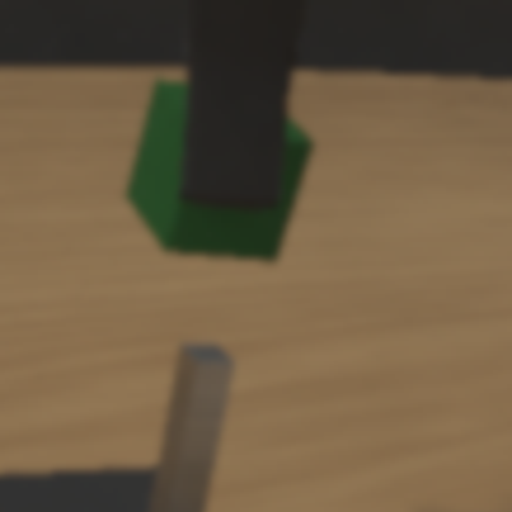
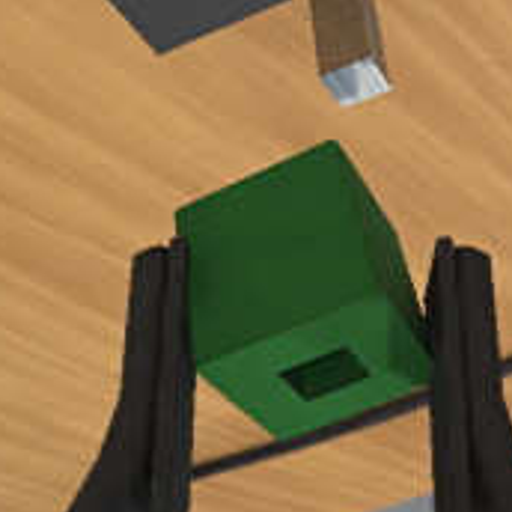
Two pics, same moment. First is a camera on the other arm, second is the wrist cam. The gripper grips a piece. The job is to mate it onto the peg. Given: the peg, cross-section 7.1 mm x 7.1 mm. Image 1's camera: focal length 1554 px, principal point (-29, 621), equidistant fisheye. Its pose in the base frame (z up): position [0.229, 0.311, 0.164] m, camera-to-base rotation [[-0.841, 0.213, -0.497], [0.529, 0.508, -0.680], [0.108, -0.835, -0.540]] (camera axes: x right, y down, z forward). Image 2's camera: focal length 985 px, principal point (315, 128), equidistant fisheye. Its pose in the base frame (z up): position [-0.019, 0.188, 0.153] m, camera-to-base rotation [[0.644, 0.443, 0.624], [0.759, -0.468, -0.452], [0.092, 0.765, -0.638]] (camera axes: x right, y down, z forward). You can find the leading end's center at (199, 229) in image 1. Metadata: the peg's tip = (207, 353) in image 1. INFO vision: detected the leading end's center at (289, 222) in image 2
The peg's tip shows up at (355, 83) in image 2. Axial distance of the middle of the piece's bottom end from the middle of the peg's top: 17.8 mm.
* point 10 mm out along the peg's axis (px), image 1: (217, 297)
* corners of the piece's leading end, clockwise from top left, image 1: (122, 195), (232, 206), (279, 264), (163, 254)
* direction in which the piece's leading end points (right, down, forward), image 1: [-0.19, 0.76, 0.63]
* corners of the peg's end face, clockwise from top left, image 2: (319, 77), (370, 56), (391, 89), (342, 108)
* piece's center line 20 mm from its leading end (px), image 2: (322, 361)
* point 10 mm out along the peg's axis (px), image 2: (365, 143)
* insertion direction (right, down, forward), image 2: [-0.09, -0.76, 0.64]
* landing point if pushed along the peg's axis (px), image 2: (279, 110)
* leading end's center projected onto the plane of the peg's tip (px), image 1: (182, 327)
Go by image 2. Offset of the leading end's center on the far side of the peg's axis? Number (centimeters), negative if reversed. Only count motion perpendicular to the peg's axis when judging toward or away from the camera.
0.35
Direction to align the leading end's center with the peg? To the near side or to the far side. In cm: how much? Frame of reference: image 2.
near side, 0.35 cm
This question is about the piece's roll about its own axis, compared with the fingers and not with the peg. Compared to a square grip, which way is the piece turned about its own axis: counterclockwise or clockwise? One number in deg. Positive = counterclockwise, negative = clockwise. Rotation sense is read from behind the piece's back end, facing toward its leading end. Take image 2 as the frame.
24
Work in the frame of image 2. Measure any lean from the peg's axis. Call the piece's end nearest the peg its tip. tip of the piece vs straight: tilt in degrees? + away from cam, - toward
+5°
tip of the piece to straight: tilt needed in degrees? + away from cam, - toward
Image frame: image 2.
-5°
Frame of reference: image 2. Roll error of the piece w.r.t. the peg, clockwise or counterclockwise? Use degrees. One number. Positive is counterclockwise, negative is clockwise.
-3
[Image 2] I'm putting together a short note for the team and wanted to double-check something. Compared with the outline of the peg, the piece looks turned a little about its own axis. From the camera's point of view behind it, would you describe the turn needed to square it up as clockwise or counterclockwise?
Counterclockwise
